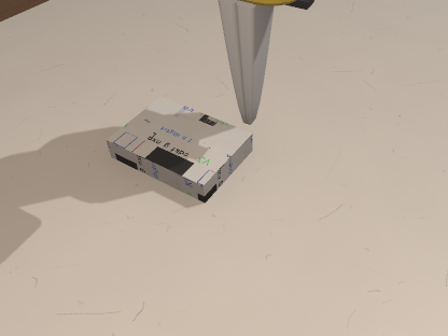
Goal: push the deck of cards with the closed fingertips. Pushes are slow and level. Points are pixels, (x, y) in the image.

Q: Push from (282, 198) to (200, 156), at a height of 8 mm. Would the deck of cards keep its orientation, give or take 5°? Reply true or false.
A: true
